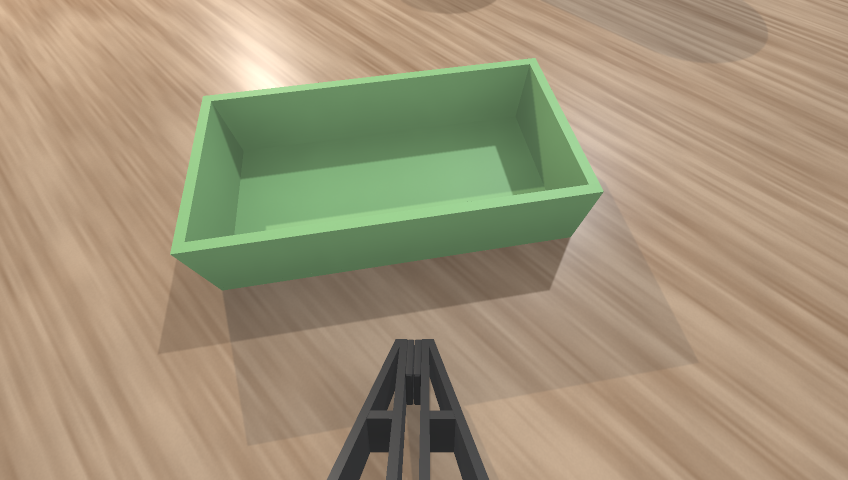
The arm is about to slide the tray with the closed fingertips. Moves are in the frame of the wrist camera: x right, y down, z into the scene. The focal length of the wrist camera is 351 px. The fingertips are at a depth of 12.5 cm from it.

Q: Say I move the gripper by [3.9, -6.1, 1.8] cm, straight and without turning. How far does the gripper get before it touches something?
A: About 4.8 cm
